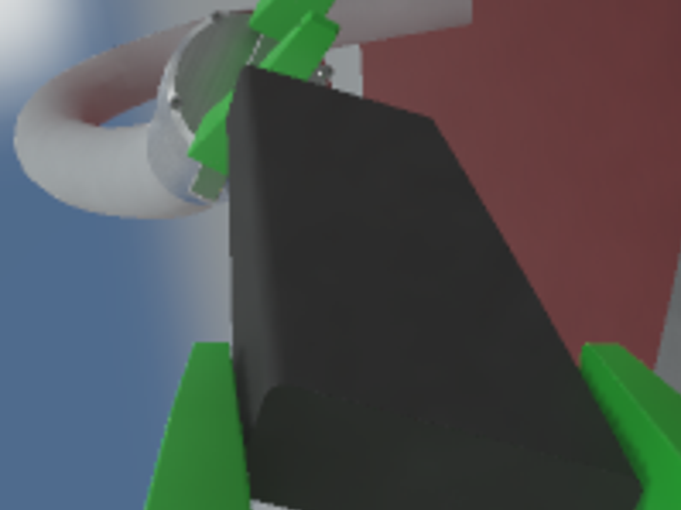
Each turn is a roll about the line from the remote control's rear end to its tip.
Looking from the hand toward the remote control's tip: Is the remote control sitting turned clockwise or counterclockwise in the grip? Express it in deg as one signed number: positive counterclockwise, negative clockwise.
-15
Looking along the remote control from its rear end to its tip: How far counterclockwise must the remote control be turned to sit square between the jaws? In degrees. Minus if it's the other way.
15
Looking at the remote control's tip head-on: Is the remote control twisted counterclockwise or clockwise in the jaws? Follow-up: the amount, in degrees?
counterclockwise, 15°
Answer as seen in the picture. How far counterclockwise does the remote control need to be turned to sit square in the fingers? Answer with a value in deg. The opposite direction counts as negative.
15
